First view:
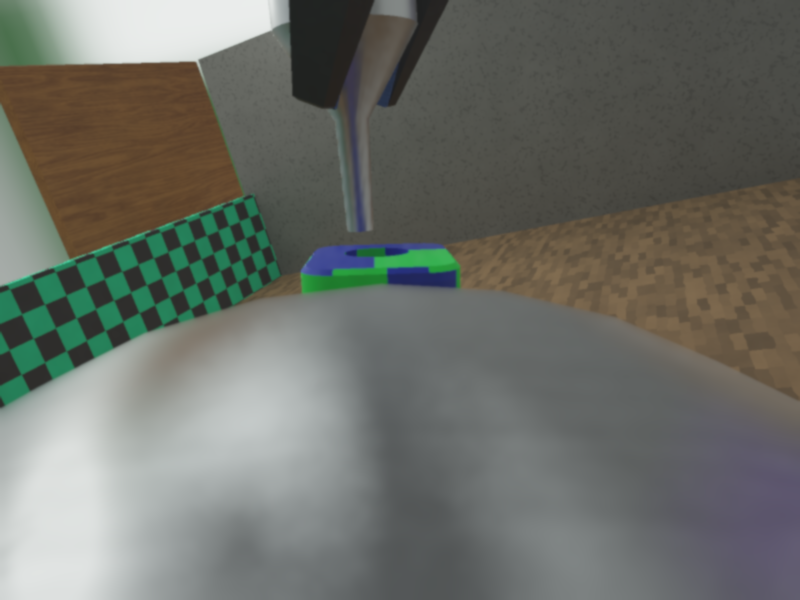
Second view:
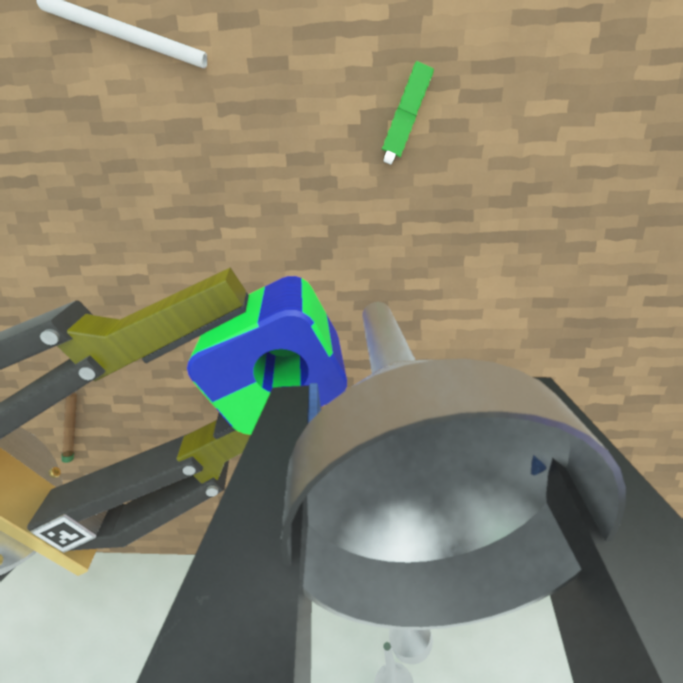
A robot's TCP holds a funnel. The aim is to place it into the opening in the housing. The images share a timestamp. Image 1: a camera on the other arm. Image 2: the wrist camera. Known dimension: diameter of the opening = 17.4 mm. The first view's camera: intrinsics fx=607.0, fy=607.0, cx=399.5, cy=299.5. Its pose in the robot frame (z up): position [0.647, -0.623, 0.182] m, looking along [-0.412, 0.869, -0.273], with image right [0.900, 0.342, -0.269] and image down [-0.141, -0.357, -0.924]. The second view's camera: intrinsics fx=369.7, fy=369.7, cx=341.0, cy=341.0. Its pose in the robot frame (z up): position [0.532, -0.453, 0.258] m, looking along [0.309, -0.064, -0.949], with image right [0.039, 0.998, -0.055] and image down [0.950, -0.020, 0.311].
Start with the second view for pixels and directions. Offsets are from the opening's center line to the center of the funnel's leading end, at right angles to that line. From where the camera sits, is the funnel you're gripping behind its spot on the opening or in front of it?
In front
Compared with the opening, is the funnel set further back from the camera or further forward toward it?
Further forward
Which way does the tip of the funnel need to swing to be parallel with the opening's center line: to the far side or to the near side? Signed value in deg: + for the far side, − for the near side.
-1
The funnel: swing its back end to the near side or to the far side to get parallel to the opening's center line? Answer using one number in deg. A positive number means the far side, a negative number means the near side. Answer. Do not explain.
1
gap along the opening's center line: 2.4 mm
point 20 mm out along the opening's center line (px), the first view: (374, 175)
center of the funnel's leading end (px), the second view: (376, 315)
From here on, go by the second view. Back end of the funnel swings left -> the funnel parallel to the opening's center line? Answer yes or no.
no
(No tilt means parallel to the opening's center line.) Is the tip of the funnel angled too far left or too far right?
Too far right
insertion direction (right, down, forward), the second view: [-0.10, -0.49, 0.86]
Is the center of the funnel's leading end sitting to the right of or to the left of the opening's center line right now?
right
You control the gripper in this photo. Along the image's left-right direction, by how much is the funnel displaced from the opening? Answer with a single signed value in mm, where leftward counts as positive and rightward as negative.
-31.1 mm
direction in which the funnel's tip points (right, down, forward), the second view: [-0.05, -0.48, 0.88]
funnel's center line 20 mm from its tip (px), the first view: (355, 166)
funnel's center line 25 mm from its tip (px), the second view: (391, 360)
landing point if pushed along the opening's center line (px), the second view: (375, 311)
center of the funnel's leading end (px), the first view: (360, 229)
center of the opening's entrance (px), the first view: (377, 252)
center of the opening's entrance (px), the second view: (281, 372)
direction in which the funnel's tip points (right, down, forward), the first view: [0.06, 0.96, 0.26]
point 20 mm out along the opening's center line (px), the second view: (278, 414)
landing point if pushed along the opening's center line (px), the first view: (360, 237)
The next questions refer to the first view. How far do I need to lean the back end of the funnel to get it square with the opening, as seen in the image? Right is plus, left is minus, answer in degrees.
2°
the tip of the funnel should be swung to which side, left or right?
left
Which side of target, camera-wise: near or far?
Far.
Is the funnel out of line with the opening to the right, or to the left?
left
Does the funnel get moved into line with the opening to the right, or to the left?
right
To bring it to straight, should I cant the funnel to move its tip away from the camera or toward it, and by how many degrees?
Tip toward the camera, 2°
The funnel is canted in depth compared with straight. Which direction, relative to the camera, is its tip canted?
Away from the camera
